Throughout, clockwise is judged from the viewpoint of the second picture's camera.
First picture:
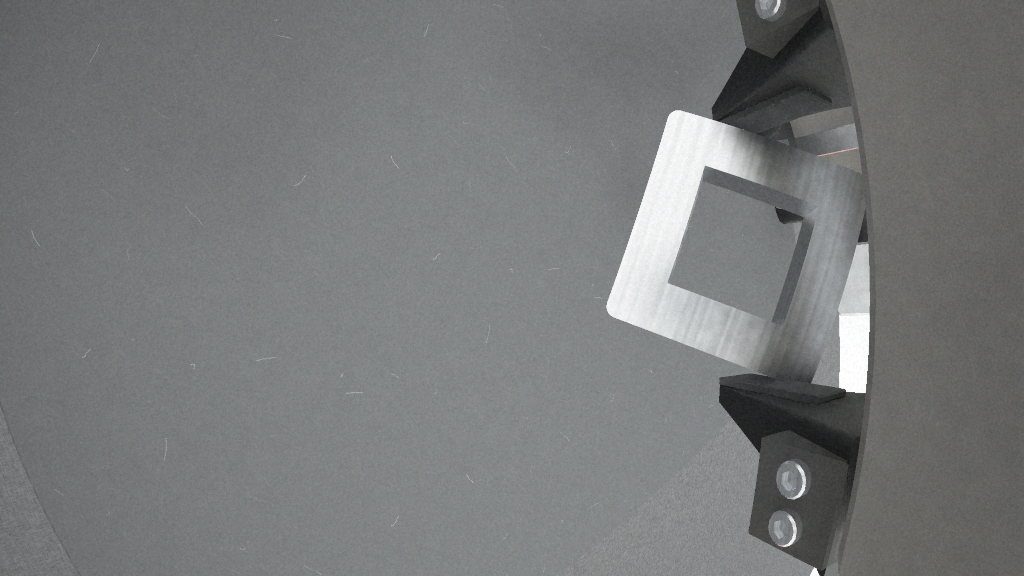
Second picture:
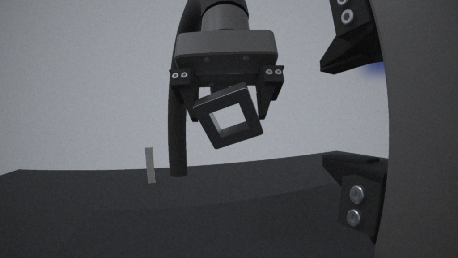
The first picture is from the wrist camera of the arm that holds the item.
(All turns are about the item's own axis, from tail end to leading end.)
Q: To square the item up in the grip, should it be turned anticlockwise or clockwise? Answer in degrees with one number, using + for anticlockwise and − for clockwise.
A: -20
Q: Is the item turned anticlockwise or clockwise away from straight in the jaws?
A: Anticlockwise
